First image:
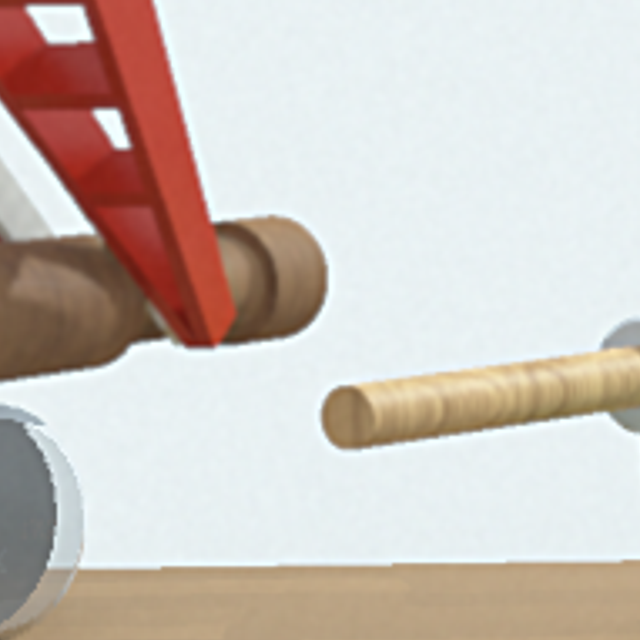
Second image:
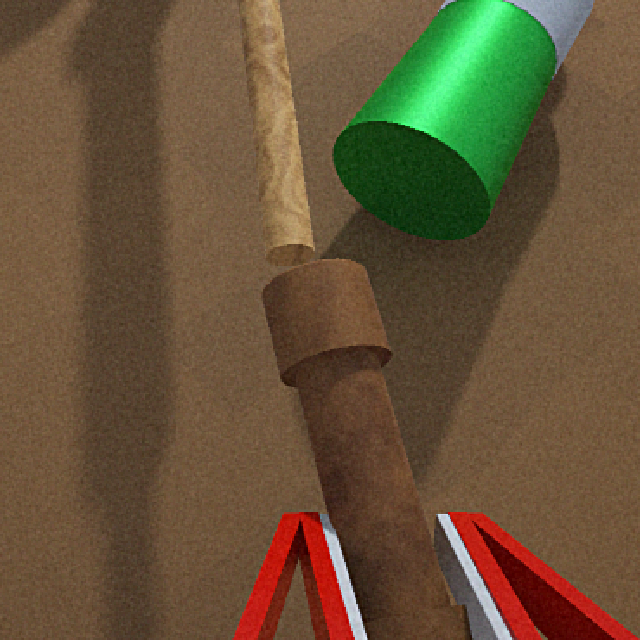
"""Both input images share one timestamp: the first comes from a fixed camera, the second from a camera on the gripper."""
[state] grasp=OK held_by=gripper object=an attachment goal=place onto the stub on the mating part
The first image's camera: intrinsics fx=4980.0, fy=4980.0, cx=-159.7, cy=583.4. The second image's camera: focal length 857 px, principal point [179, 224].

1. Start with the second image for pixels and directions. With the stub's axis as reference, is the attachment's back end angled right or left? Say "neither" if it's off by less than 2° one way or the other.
Right
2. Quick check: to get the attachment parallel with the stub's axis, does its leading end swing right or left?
Right
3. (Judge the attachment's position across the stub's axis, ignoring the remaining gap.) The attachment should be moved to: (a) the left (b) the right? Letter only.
a
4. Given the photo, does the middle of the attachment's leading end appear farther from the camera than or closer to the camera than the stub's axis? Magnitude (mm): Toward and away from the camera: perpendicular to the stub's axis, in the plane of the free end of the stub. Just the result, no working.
Closer, 15.4 mm
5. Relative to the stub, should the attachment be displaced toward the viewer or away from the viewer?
Away from the viewer
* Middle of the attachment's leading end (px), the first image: [275, 277]
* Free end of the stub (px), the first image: [347, 418]
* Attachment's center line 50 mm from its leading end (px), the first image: [17, 310]
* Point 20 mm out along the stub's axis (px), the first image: [234, 434]
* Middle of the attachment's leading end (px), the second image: [313, 283]
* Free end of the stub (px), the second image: [290, 255]
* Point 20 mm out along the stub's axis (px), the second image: [307, 389]
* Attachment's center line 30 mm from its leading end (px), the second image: [382, 540]
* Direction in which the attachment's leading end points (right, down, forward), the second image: [-0.16, -0.86, 0.49]
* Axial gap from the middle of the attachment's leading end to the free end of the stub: 12.1 mm
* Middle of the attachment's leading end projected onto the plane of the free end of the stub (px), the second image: [301, 198]
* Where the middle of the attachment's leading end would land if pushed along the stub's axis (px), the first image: [343, 270]
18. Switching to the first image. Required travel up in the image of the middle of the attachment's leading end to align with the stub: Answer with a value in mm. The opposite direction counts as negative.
-15.5
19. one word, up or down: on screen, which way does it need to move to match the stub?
down
